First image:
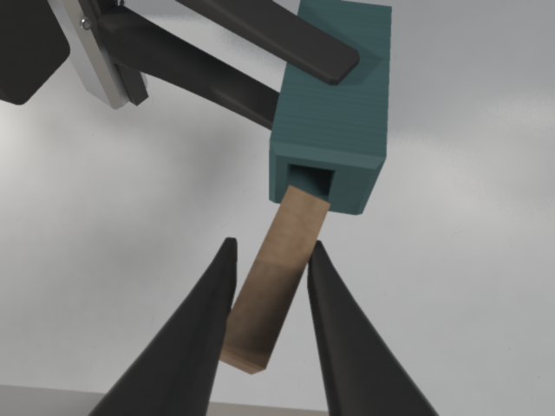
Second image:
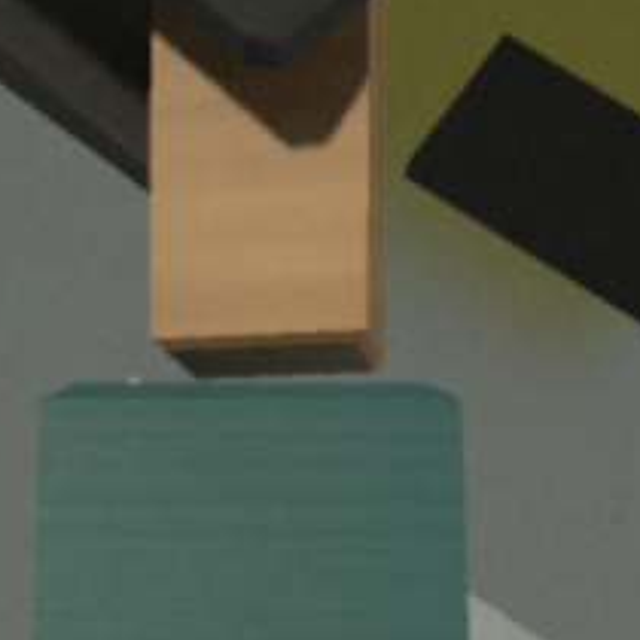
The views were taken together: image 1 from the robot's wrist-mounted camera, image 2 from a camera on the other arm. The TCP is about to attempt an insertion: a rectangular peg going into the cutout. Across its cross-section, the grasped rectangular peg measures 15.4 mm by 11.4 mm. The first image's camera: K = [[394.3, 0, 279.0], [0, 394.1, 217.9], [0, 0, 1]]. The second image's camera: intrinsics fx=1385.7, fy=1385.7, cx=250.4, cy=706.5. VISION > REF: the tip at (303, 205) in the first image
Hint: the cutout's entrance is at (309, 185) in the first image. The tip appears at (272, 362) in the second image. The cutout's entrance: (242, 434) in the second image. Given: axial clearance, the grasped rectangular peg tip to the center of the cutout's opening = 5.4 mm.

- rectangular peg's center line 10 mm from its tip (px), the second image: (272, 225)
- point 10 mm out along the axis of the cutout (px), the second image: (242, 309)
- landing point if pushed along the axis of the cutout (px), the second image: (272, 430)

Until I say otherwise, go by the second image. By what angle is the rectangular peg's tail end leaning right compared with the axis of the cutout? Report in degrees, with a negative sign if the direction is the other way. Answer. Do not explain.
0
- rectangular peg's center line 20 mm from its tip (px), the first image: (275, 270)

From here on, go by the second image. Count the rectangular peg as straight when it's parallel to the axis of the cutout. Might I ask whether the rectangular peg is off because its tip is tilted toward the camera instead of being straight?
No

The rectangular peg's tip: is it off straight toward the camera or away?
Away, by 13°.
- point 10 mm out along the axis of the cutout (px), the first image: (304, 216)
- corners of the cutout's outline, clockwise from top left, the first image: (287, 163), (336, 170), (327, 204), (285, 197)

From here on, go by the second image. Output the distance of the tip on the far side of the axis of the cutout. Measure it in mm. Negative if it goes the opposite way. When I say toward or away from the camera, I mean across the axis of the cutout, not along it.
-0.7

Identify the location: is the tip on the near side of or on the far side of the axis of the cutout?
near side
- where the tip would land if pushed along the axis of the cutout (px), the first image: (305, 189)

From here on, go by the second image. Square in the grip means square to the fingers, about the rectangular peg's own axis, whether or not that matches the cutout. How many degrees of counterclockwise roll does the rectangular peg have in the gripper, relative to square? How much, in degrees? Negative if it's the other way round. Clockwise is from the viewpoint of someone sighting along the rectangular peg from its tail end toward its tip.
-11

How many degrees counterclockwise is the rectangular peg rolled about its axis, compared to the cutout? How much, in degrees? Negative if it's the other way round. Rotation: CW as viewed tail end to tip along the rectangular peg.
-11

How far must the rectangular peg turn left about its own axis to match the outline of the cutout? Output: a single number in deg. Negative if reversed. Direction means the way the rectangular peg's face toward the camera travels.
-11

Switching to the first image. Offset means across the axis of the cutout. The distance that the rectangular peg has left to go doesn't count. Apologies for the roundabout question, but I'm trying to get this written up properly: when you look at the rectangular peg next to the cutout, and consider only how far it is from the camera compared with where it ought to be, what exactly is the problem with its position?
It's too far from the camera

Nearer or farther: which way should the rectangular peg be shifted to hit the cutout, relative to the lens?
Nearer
